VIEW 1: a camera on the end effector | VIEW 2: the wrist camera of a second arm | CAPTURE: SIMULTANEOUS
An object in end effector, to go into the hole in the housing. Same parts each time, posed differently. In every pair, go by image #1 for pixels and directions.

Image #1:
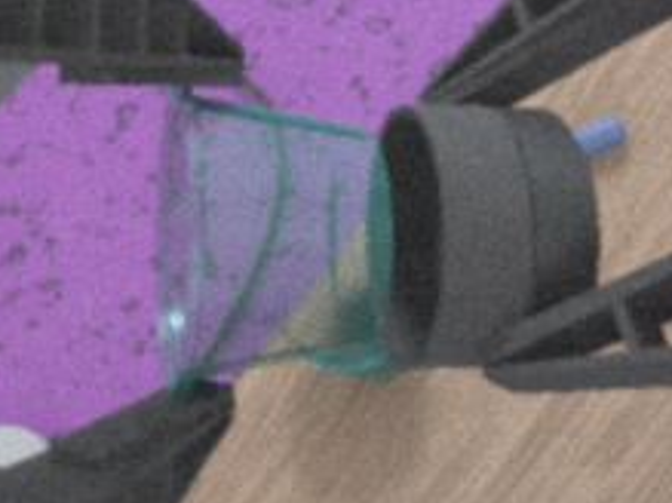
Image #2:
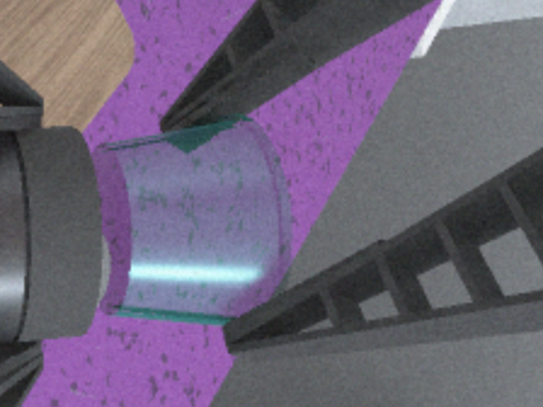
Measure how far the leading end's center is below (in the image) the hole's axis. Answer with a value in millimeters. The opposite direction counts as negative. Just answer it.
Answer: 0
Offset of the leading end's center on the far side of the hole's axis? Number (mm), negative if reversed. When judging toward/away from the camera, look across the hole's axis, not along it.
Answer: 0
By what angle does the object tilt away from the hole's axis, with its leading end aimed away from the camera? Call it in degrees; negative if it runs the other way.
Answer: 0
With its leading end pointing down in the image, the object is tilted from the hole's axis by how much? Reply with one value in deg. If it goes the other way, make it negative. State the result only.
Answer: 0
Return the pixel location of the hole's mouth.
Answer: (401, 235)
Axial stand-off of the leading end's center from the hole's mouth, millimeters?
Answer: 7 mm

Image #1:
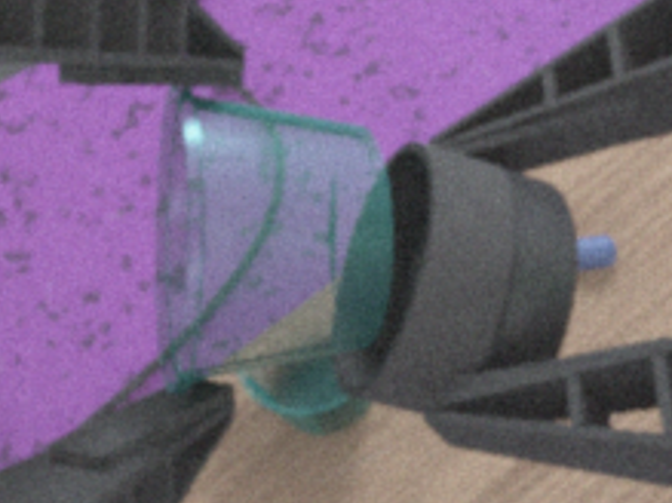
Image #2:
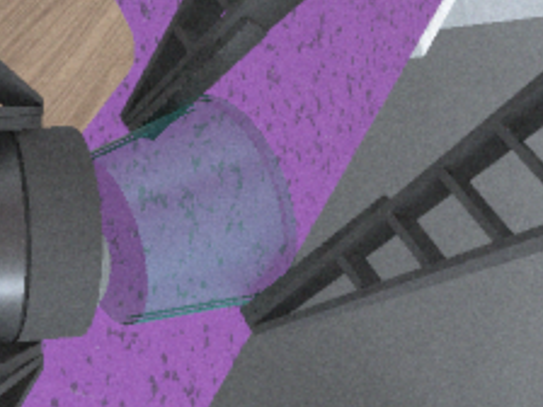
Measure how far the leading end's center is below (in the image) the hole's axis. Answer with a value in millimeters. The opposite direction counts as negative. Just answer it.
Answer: -4
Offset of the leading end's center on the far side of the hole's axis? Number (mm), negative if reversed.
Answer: -2
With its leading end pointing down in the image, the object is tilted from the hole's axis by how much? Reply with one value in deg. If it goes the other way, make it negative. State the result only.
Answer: -15
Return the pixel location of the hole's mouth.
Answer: (379, 265)
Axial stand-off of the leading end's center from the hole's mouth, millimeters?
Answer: 5 mm
